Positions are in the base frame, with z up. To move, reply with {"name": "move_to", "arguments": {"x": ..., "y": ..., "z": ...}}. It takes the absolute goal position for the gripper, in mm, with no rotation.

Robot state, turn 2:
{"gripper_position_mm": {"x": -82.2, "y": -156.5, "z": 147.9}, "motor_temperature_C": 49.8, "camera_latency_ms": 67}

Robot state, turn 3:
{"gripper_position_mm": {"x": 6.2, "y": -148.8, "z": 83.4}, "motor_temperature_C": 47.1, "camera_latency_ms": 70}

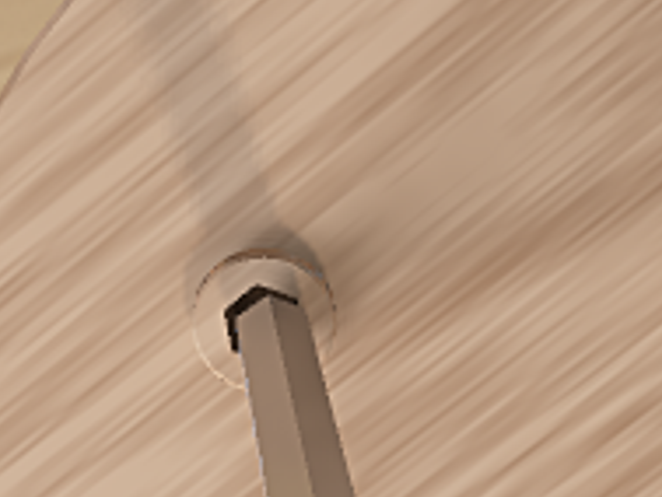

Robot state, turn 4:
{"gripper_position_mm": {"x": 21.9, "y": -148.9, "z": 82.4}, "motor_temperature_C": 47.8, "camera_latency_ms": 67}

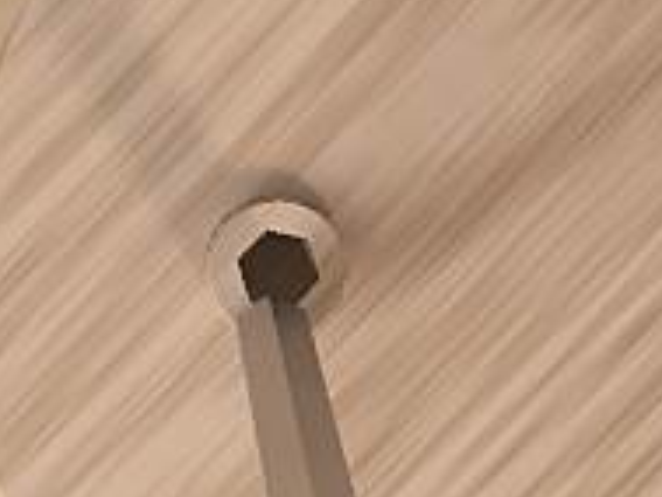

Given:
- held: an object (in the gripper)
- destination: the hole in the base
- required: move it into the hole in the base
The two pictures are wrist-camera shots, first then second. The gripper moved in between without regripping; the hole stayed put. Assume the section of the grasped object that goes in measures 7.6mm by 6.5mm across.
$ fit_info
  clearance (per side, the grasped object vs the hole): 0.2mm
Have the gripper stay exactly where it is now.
{"name": "move_to", "arguments": {"x": 21.9, "y": -148.9, "z": 82.4}}
